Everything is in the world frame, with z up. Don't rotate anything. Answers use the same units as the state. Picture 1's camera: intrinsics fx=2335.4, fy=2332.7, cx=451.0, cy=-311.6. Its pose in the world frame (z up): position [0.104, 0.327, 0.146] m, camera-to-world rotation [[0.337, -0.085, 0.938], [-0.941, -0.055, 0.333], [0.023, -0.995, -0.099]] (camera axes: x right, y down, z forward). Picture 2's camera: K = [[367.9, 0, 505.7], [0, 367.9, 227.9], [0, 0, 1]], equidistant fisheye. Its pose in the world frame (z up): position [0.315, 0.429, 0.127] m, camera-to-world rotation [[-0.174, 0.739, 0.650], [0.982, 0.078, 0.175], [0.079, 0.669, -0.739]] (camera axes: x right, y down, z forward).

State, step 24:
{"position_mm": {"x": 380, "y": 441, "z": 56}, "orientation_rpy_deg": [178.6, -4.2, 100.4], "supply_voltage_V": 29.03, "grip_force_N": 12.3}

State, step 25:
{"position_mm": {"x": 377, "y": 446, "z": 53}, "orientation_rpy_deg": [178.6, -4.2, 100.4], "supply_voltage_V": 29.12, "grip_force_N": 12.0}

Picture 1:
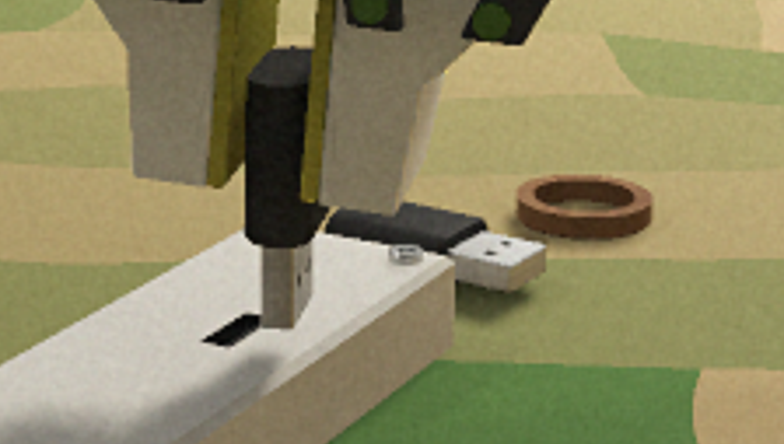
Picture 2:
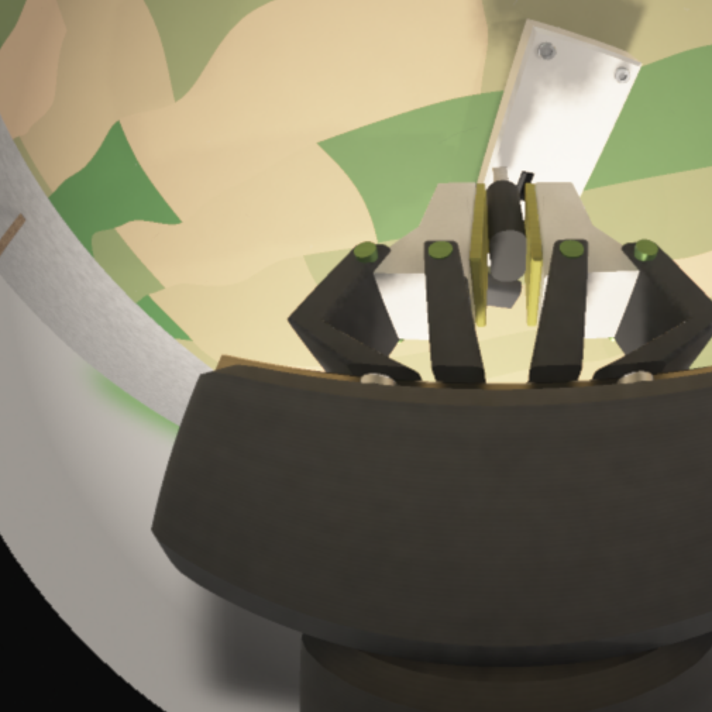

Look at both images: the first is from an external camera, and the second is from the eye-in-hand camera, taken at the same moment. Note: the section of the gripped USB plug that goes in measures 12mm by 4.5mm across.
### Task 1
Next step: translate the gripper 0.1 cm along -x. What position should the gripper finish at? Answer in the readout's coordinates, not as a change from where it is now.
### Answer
{"x": 376, "y": 446, "z": 53}
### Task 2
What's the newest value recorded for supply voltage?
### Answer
29.12 V
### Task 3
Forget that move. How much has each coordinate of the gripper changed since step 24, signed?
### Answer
{"x": -3, "y": 5, "z": -3}
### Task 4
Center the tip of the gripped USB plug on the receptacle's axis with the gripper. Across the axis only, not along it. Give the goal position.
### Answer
{"x": 381, "y": 455, "z": 53}
